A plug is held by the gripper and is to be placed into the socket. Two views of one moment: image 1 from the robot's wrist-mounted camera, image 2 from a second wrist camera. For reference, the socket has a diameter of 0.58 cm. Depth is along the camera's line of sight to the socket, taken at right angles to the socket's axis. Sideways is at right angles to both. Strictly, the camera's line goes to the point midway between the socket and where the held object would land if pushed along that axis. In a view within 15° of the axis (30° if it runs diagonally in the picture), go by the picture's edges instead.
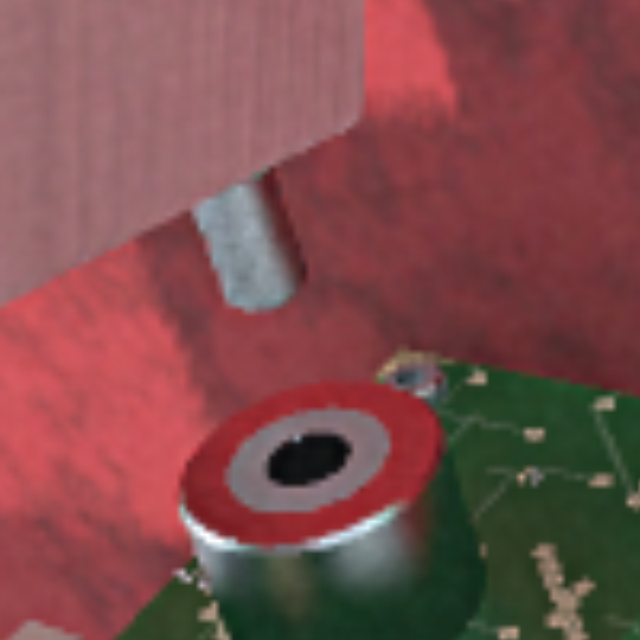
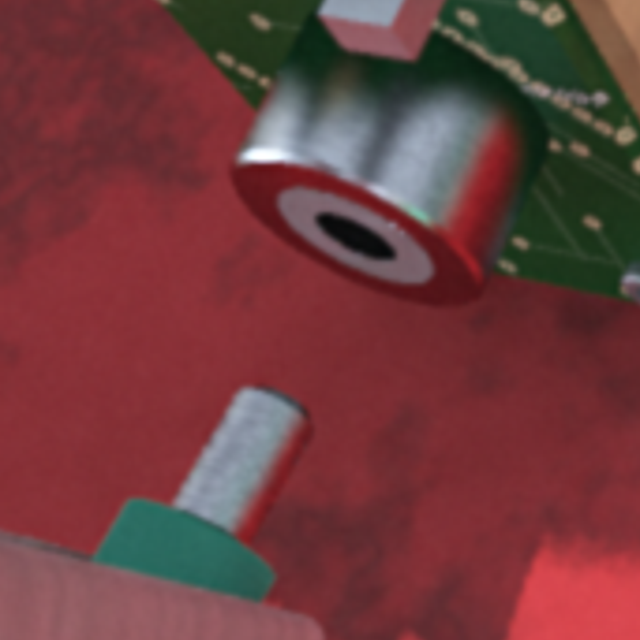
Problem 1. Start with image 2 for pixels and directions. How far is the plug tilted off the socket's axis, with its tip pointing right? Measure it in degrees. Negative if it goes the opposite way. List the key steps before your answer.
Tip at [282, 402]
10 mm back along its center line: [208, 528]
If it were straight, that would be at [217, 534]
The difference has a component of 10.5 px left
At about 16.23 px/mm, that's 10.5 / 16.23 = 0.6 mm
Its back end leans asin(0.6 / 10) = 3° that way, so its tip points right
So: 3
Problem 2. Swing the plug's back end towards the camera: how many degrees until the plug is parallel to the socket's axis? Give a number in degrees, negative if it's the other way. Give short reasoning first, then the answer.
Tip at [282, 402]
10 mm back along its center line: [208, 528]
If it were straight, that would be at [217, 534]
The difference has a component of 1.2 px towards the camera
At about 3.04 px/mm, that's 1.2 / 3.04 = 0.4 mm
Its back end leans asin(0.4 / 10) = 2° that way, so its tip points away from the camera
So: -2
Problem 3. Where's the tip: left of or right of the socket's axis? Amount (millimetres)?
Right, 0.4 mm
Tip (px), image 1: [269, 291]
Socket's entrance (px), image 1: [308, 459]
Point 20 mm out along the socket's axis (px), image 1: [222, 196]
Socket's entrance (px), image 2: [356, 236]
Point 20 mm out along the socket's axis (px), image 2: [229, 495]
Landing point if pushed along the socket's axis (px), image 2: [359, 244]
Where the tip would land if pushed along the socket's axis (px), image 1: [321, 451]
